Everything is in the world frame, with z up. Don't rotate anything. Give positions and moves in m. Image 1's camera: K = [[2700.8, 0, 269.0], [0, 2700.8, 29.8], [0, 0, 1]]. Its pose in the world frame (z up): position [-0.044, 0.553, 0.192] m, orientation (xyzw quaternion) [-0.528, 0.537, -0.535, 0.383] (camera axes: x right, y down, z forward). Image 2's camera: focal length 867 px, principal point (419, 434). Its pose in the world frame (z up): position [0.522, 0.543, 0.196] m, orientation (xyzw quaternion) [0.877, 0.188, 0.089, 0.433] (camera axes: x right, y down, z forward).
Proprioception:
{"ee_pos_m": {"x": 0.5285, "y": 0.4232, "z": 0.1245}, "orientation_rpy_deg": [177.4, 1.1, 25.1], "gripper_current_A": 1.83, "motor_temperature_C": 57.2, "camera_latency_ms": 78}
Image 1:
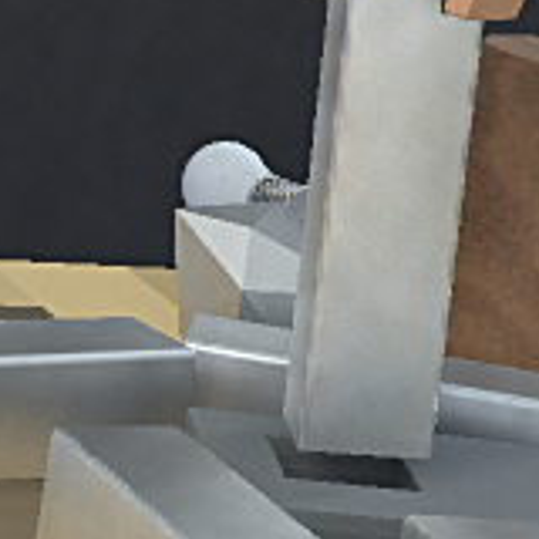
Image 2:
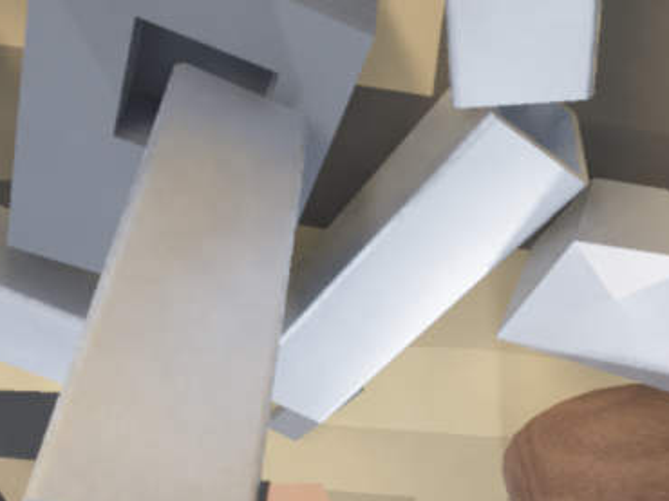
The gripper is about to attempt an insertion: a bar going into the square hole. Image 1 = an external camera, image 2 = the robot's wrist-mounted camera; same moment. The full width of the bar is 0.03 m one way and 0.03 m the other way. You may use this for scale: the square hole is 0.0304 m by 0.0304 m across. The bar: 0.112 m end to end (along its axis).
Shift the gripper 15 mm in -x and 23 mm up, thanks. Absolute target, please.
{"x": 0.5135, "y": 0.4232, "z": 0.1475}
